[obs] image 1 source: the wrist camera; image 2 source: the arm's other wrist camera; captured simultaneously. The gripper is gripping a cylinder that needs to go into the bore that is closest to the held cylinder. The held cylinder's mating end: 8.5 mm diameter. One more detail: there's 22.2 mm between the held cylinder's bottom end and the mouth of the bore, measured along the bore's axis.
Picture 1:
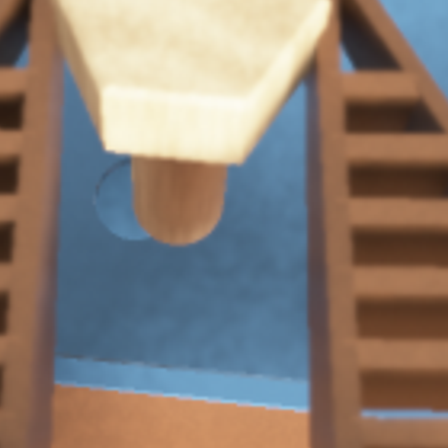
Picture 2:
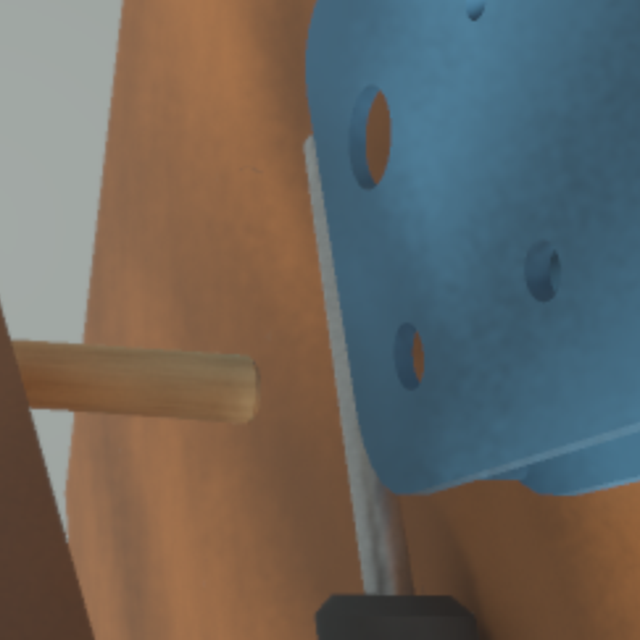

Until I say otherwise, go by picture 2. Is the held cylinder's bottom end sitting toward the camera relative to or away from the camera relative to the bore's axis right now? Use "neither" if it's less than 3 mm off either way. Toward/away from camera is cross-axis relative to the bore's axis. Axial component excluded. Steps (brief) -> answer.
Picture 2: tip at (253, 389), bore at (408, 356)
Picture 1: tip at (177, 202), bore at (136, 198)
Let g be the gap along the axis, d the offset away from picture 2's camera, and s the offset downward in picture 2
s ≈ 4.2 mm
In picture 2 it looks 17.8 mm out along the axis: 0.92 g + 0.4 d - 0.01 s = 17.8
In picture 1 it looks 3.8 mm across the axis (right is positive): -0.9 d - 0.44 s = 3.8
Solving: g = 22.1 mm, d = -6.3 mm
Final answer: toward
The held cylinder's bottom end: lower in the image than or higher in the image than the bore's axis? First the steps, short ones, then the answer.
Tip at (253, 389), bore at (408, 356)
Gap along the axis ≈ 22.2 mm
Pushed straight in, it lands at (433, 390)
Its miss has a component of 33.5 px down in the image
Scale that way ≈ 7.91 px/mm
Offset = 33.5 / 7.91 = 4.2 mm
Final answer: lower
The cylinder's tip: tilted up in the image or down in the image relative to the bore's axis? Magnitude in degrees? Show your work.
Tip at (253, 389)
20 mm back along its center line: (92, 378)
If it were straight, that would be at (92, 389)
The difference has a component of 11.2 px up in the image
At about 8.06 px/mm, that's 11.2 / 8.06 = 1.4 mm
Its tail end leans asin(1.4 / 20) = 4° that way, so its tip points down in the image
Final answer: down, 4°
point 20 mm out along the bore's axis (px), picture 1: (131, 145)
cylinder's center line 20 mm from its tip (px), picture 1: (181, 125)
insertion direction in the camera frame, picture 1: [-0.01, 0.47, 0.88]
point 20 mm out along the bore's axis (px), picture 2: (255, 356)
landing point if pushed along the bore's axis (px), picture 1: (177, 256)
